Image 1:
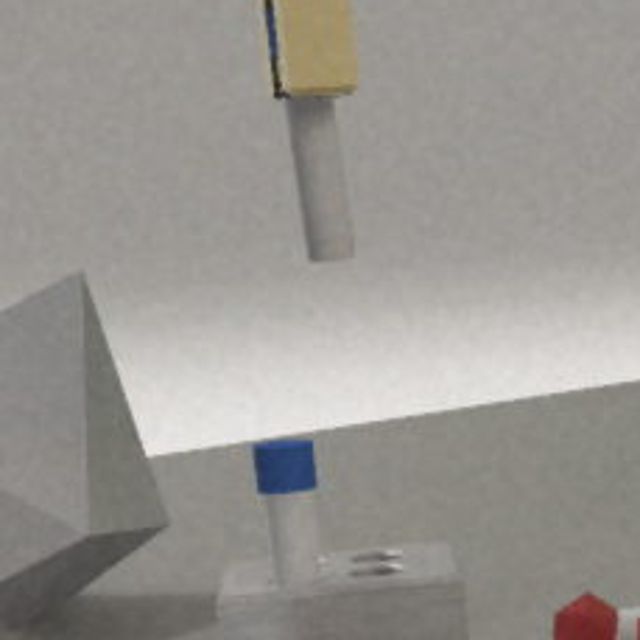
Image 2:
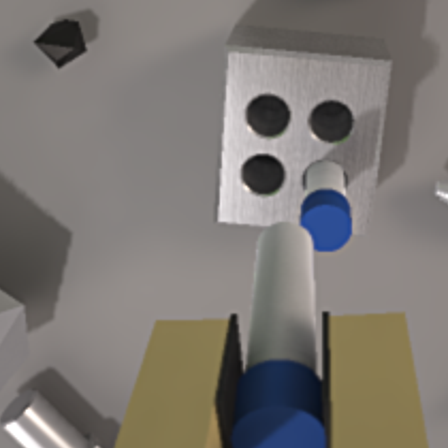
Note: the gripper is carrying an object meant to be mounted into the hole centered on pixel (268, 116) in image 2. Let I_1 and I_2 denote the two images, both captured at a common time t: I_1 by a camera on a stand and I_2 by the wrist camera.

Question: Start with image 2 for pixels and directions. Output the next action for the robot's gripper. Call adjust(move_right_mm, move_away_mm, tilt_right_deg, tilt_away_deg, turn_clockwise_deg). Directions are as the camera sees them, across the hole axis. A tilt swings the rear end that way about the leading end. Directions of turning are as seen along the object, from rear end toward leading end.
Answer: adjust(-8.2, -2.3, -2, -3, 0)
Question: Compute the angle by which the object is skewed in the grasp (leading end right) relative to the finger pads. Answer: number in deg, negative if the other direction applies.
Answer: -1.1
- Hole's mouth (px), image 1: [375, 556]
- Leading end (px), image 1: [332, 259]
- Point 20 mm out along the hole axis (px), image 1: [367, 475]
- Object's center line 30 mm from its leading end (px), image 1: [312, 127]
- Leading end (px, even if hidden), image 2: [285, 243]
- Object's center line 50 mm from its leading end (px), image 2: [280, 409]
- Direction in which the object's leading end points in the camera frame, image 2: [-0.03, -0.34, 0.94]
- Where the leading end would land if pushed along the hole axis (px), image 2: [295, 128]
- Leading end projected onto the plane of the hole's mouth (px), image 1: [364, 563]
